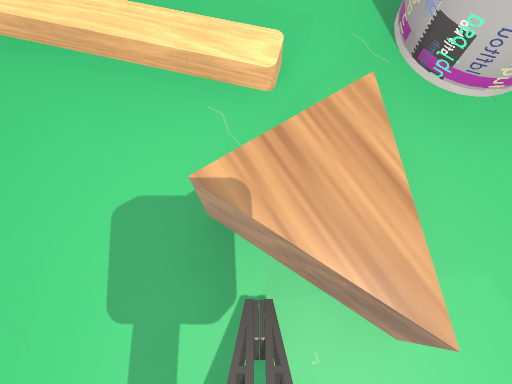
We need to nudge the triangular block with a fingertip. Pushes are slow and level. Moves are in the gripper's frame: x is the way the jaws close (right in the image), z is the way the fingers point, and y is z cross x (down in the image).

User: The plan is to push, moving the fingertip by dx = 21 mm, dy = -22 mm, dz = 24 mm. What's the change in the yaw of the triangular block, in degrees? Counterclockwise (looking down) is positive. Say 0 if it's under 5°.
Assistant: 0

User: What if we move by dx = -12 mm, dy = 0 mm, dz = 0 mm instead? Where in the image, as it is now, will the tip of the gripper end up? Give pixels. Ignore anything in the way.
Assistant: [227, 310]

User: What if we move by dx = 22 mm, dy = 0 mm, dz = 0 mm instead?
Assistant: [319, 309]

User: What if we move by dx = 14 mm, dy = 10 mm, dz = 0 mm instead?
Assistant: [296, 328]
